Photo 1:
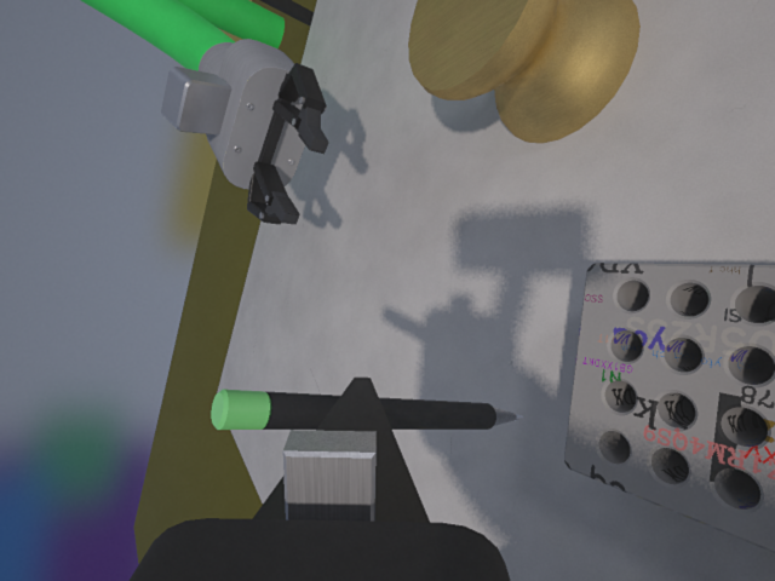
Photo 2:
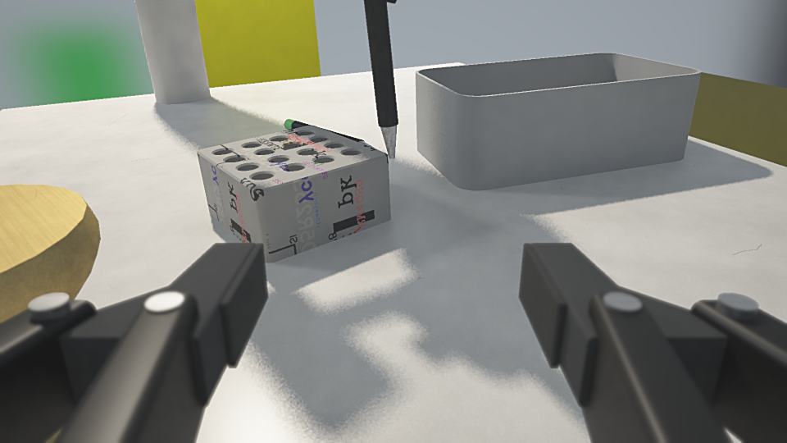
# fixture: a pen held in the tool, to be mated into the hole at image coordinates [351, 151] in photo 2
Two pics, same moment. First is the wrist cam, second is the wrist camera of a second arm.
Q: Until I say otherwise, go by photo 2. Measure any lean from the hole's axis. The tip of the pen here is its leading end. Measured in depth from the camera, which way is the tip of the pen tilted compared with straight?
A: Away from the camera
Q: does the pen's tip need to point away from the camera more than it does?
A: no
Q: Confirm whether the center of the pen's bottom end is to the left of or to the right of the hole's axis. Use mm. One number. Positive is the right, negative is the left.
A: 24
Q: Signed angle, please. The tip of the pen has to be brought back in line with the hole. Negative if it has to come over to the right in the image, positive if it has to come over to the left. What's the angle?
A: 3°
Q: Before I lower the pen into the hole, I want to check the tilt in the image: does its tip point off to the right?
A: Yes
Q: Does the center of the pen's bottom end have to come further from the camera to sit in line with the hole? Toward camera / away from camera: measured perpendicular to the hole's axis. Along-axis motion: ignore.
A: yes
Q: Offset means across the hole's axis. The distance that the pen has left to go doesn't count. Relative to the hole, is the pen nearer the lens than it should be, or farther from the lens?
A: Nearer
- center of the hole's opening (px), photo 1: (612, 447)
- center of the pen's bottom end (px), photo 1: (522, 417)
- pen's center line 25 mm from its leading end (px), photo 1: (486, 416)
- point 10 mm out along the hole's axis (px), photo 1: (599, 449)
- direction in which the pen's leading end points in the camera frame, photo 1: [0.78, 0.18, 0.60]
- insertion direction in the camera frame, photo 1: [0.79, 0.12, 0.60]
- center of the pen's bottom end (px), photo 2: (393, 168)
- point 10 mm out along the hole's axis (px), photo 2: (350, 136)
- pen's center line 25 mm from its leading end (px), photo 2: (388, 125)
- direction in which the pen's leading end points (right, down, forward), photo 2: [0.10, 0.88, 0.46]
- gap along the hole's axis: 0 mm
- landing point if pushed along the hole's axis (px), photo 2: (393, 168)
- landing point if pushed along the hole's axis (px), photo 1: (522, 417)
